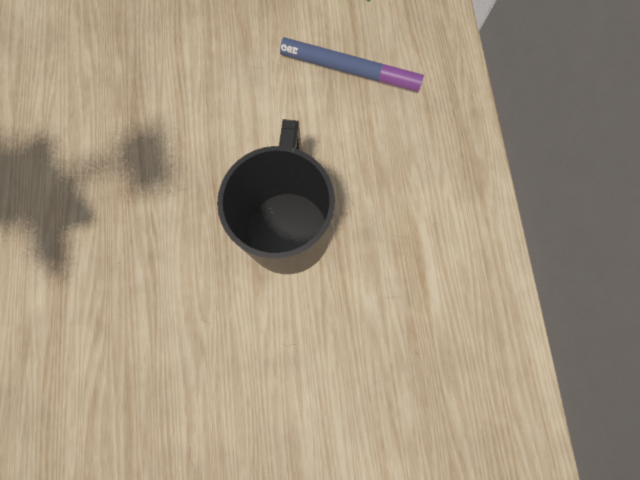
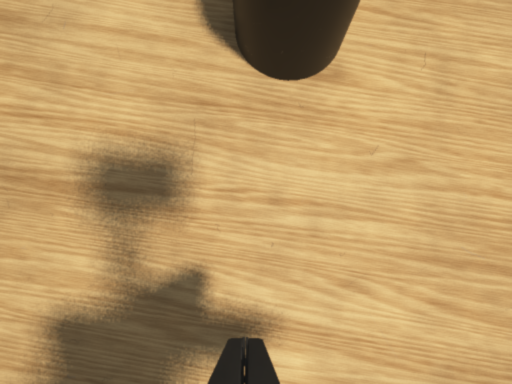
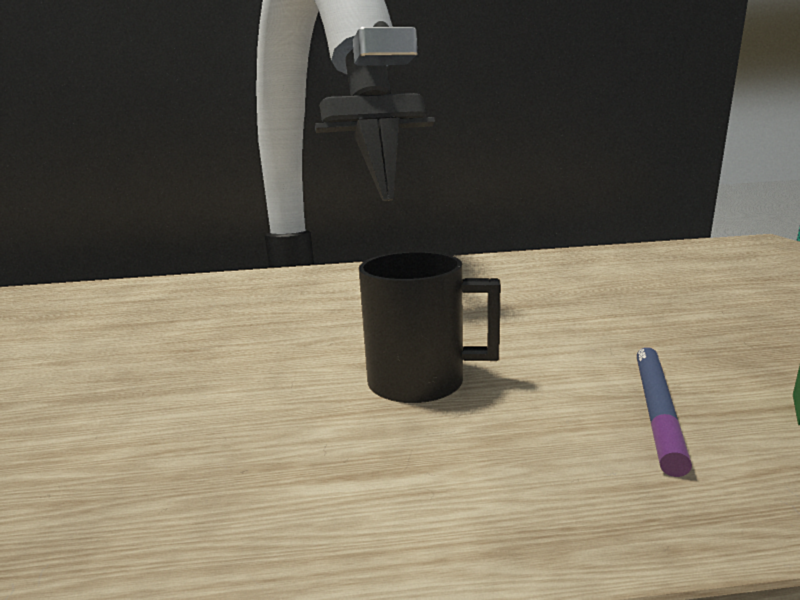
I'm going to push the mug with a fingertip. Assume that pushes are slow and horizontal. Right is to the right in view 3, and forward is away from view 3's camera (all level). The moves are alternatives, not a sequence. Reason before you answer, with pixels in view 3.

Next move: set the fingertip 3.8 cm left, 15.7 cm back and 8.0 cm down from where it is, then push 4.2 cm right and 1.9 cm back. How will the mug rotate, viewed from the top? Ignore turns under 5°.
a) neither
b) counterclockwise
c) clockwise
Center of mass: [421, 331]
Path: [343, 329] to [393, 335]
Looking along the push, its line passes 0.2 cm left of the center of mass.
That leaves almost no lever to turn it.
Answer: a

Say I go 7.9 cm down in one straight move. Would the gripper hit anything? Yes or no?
Path of the gripper's tip: [388, 200] to [392, 271]
Height above the table: 11.3 cm to 3.4 cm
Nothing is in the way.
Answer: No

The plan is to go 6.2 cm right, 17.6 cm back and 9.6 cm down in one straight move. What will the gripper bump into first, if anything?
Path of the gripper's tip: [388, 200] to [467, 351]
Height above the table: 11.3 cm to 1.7 cm
After 19.4 cm, a finger hits the mug at [439, 291].
Answer: The mug

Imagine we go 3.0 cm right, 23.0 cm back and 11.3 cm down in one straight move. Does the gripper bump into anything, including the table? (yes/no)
Path of the gripper's tip: [388, 200] to [431, 406]
Height above the table: 11.3 cm to 0.0 cm
After 16.4 cm, a finger hits the mug at [409, 311].
Answer: yes

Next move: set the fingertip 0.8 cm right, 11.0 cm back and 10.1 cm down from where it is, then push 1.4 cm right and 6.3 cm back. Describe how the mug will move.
Center of mass: [421, 331]
Path: [400, 327] to [417, 356]
The line of the push goes through the center of mass.
That leaves almost no lever to turn it.
Answer: It slides along with almost no turn.
